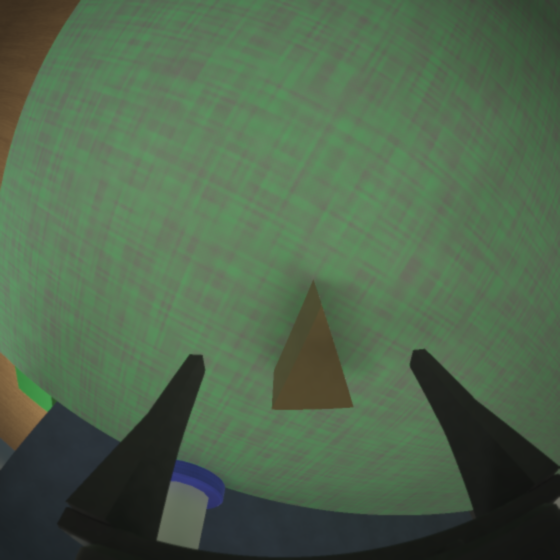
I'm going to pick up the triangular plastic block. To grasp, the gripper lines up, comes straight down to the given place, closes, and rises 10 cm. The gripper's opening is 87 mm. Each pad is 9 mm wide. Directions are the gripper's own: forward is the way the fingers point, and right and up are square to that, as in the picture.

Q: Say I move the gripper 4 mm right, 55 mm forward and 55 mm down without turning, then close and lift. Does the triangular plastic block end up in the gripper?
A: Yes

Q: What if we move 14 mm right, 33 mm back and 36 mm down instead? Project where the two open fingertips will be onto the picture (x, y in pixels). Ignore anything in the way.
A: (235, 480) and (442, 461)

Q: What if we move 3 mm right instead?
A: (211, 362) and (417, 356)

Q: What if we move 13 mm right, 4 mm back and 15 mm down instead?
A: (236, 397) and (430, 386)

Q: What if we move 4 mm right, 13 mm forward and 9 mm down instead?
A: (222, 361) and (404, 356)
